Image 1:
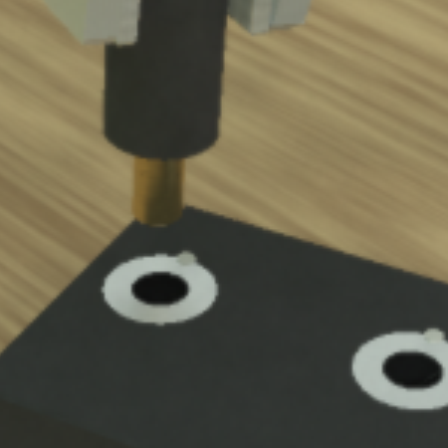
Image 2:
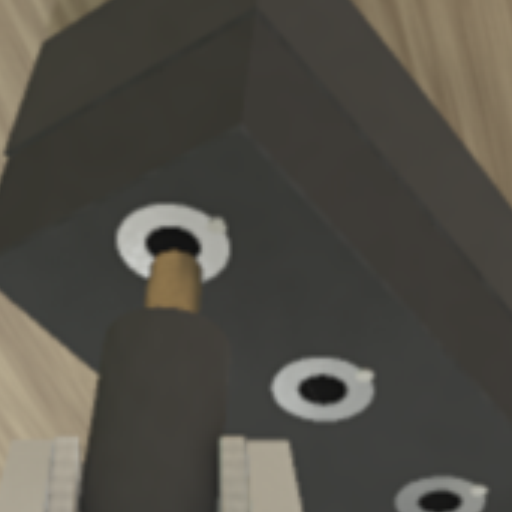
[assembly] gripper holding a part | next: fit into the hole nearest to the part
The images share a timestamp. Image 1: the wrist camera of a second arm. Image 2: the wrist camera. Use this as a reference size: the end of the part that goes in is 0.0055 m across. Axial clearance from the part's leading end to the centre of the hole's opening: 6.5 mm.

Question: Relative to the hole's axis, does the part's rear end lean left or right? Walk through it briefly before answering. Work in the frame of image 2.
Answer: Tip at (176, 264)
20 mm back along its center line: (157, 424)
If it were straight, that would be at (149, 421)
The difference has a component of 8.4 px right
At about 10.99 px/mm, that's 8.4 / 10.99 = 0.8 mm
Its rear end leans asin(0.8 / 20) = 2° that way, so its tip points left
Answer: right
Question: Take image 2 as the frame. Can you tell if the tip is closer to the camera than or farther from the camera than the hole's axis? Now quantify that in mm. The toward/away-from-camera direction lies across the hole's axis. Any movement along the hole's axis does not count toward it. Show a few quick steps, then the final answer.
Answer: Image 2: tip at (176, 264), hole at (173, 245)
Image 1: tip at (156, 217), hole at (160, 289)
Let g be the gap along the axis, d the offset away from image 2's camera, and s the offset to the right in image 2
s ≈ 0.7 mm
In image 2 it looks 1.9 mm out along the axis: 0.72 g + 0.7 d = 1.9
In image 1 it looks 7.7 mm out along the axis: 0.81 g - 0.57 d + 0.16 s = 7.7
Solving: g = 6.5 mm, d = -4.0 mm
Answer: 4.0 mm closer
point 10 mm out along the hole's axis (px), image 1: (160, 211)
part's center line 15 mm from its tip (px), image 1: (162, 96)
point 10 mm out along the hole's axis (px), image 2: (160, 314)
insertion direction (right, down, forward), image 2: [0.14, -0.65, 0.74]
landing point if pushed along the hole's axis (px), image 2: (184, 220)
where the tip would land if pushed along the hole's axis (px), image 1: (156, 266)
